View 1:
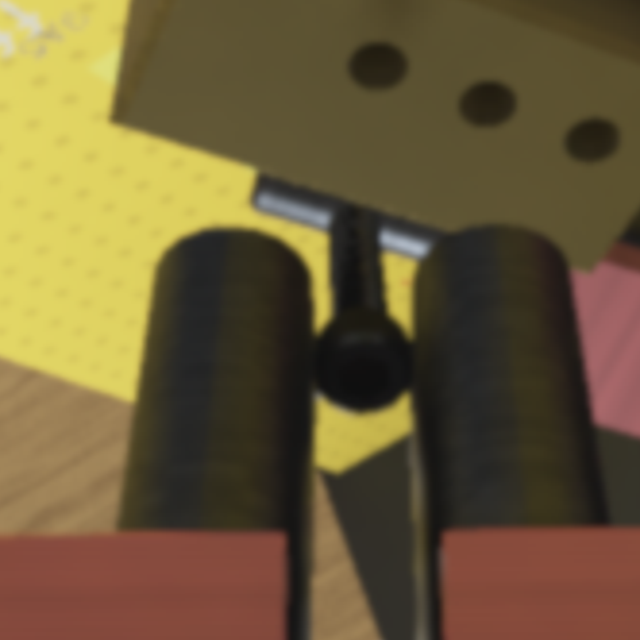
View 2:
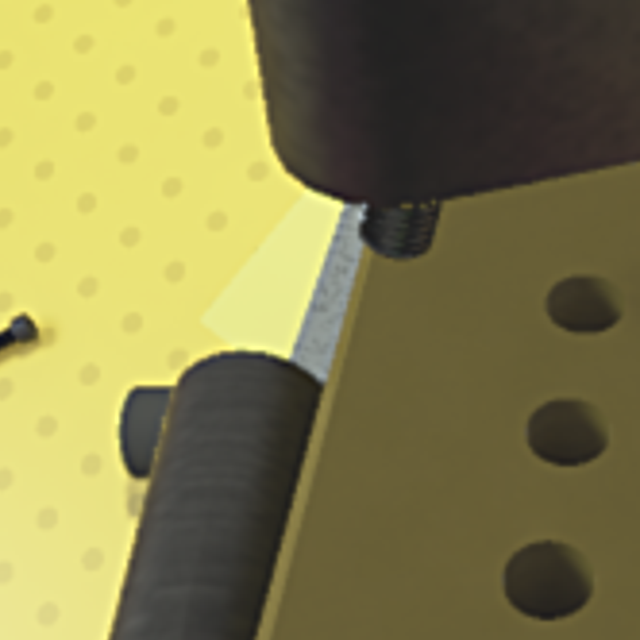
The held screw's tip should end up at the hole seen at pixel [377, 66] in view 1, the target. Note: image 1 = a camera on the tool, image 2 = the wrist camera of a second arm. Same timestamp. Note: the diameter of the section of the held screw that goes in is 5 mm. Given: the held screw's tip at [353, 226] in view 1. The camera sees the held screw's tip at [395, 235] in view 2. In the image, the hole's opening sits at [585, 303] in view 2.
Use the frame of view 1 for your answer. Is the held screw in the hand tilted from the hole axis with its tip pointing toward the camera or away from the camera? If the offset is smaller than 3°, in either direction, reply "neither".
away
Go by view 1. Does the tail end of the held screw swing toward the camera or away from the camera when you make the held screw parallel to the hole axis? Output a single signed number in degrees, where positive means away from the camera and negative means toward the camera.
14.0
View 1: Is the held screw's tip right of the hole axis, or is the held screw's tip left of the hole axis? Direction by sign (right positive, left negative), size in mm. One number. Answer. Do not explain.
-2.7
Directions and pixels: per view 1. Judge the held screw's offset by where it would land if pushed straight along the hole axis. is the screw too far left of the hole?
yes
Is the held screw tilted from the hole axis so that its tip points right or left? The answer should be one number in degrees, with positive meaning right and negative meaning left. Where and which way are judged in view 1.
-1.5
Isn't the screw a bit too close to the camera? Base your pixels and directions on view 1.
No
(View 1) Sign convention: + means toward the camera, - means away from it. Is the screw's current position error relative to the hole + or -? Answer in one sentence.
The error is -.
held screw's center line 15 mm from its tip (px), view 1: [359, 312]
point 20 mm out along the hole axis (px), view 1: [384, 215]
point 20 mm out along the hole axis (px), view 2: [588, 73]
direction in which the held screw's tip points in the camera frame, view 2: [-0.22, 0.67, 0.71]
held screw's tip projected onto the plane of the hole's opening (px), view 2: [405, 319]
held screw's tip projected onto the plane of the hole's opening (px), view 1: [352, 169]
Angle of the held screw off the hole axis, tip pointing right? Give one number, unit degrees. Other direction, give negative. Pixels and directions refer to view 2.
-13.9
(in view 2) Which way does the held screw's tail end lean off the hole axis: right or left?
right
